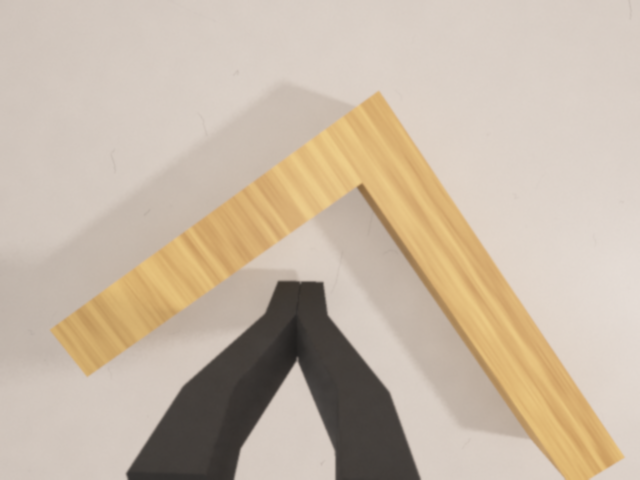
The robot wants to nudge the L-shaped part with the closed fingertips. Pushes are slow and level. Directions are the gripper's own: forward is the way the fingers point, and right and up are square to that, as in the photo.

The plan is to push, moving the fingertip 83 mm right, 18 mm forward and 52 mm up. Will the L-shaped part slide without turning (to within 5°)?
Yes.
